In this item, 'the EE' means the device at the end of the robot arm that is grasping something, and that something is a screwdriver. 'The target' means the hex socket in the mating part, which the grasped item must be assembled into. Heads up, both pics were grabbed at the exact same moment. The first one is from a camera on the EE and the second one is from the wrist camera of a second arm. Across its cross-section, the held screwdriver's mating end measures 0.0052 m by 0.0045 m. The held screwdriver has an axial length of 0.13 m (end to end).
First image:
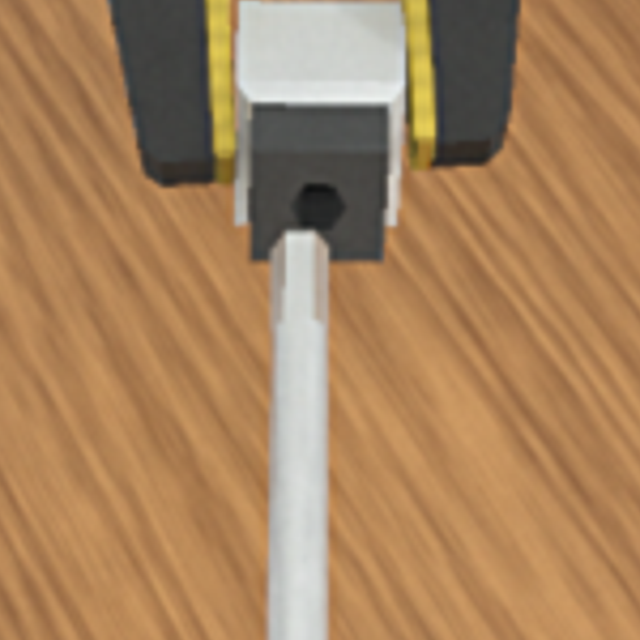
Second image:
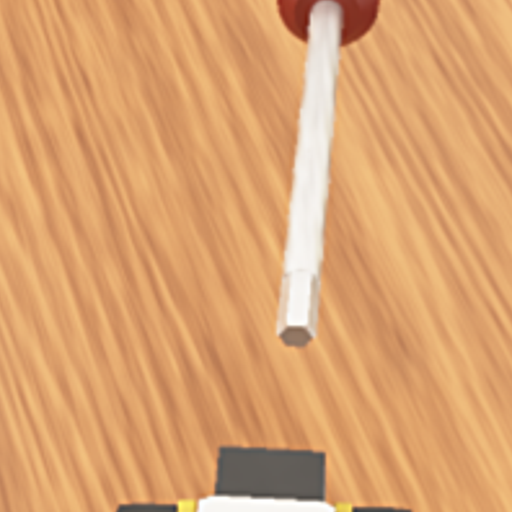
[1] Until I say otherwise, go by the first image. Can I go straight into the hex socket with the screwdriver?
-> Not yet. Swing the screwdriver's rear end 14° closer to the camera, pivoting on its tip. Turn it 3° clockwise, as seen from its rear end. Shift the screwdriver 2 mm right and 7 mm farther from the camera. Then push it straight in.
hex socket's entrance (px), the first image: [318, 207]
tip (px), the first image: [300, 246]
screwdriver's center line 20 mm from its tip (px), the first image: [299, 430]
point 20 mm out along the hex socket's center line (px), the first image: [318, 336]
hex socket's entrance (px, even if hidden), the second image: [274, 468]
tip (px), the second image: [295, 336]
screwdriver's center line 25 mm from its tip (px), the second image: [308, 210]
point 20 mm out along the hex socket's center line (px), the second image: [285, 334]
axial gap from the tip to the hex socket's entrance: 16 mm
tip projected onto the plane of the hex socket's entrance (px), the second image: [286, 446]
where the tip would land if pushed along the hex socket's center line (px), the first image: [301, 145]
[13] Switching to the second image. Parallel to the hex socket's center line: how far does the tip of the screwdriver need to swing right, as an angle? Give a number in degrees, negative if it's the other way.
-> 1
